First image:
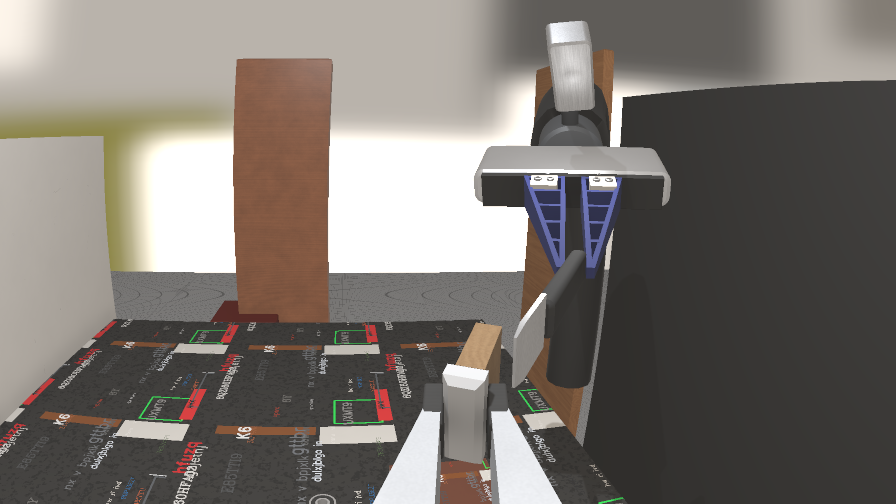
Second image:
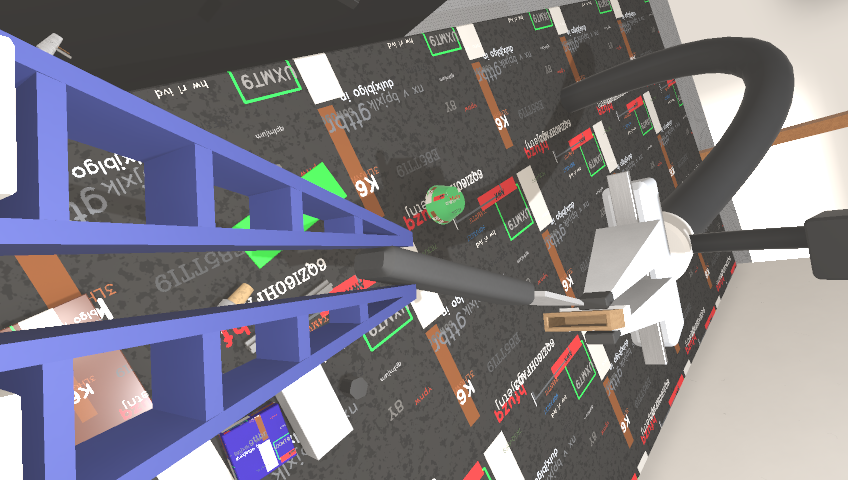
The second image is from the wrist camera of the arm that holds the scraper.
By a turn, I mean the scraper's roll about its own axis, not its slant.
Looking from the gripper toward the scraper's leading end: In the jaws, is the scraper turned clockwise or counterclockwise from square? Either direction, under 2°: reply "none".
none
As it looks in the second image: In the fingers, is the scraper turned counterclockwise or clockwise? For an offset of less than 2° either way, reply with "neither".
neither
